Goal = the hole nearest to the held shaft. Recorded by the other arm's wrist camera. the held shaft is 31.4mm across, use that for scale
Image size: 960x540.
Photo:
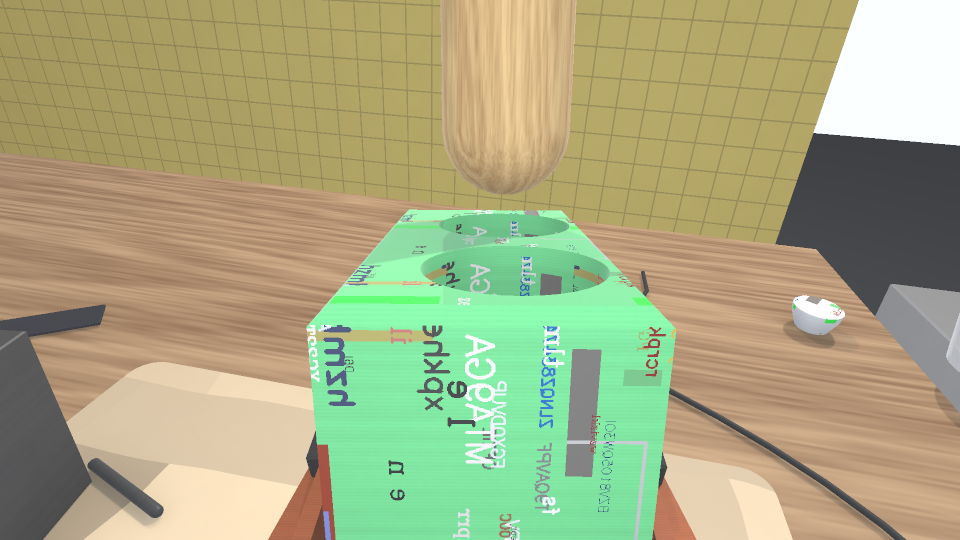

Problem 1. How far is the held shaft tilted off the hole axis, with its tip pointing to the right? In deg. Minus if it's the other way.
0.0
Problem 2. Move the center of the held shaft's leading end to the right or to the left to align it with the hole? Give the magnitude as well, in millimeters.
0.0 mm
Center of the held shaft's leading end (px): [504, 193]
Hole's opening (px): [503, 224]
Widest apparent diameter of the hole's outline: 131 px
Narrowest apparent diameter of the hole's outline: 24 px
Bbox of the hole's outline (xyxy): [438, 213, 569, 237]
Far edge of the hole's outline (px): [503, 213]
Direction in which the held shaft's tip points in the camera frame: [-0.01, 0.96, 0.27]
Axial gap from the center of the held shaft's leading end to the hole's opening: 8.1 mm
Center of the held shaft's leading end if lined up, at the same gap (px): [504, 193]
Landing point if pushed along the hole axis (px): [503, 224]
